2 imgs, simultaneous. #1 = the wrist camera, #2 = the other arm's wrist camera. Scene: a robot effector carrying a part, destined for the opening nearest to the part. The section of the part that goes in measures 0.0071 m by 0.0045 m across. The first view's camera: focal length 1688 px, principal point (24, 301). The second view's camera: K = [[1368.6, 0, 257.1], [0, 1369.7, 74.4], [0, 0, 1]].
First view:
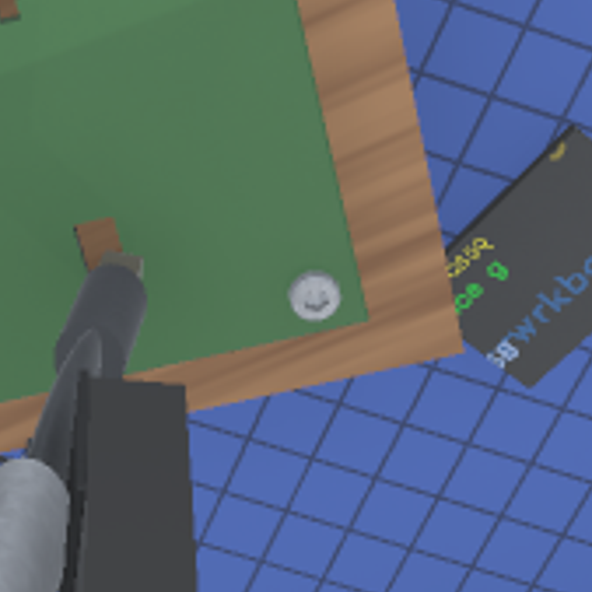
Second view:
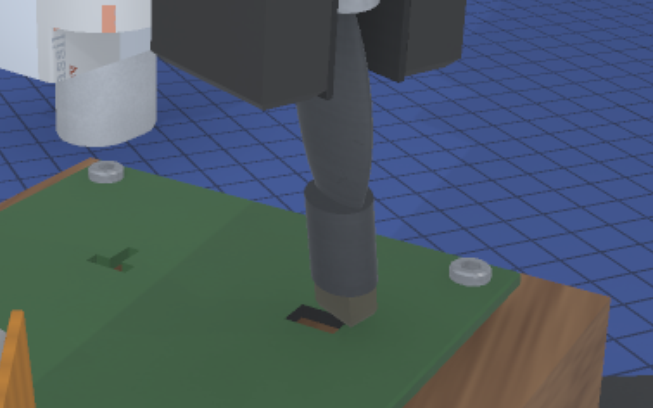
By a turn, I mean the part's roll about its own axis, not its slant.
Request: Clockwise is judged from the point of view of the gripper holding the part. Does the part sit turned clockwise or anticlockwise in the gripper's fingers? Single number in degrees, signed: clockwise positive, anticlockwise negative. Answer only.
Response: 0
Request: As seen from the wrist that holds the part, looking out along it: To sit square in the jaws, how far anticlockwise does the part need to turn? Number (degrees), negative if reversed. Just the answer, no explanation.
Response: 0
